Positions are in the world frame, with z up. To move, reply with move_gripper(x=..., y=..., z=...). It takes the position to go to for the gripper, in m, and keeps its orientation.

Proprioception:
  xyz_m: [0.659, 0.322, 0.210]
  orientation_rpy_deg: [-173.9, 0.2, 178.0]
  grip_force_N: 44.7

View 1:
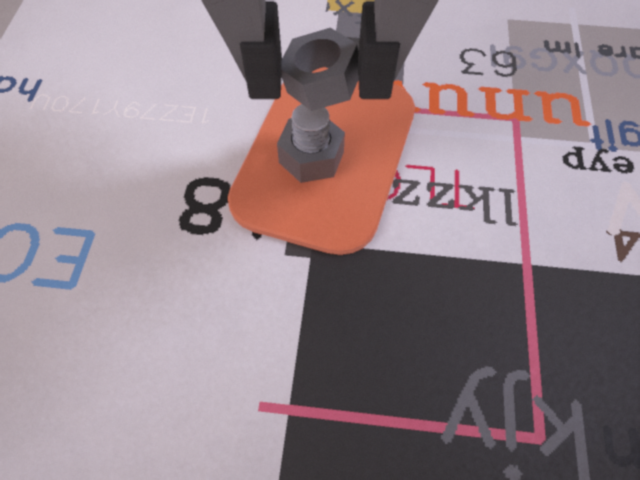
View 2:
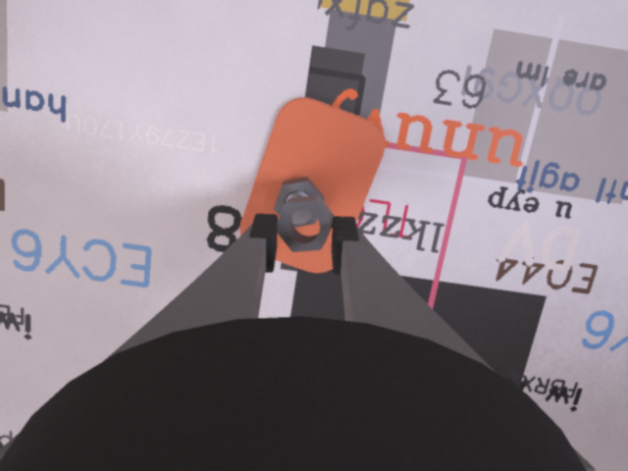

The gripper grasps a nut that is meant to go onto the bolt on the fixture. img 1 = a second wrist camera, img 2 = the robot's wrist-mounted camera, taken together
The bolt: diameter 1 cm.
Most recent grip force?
44.7 N
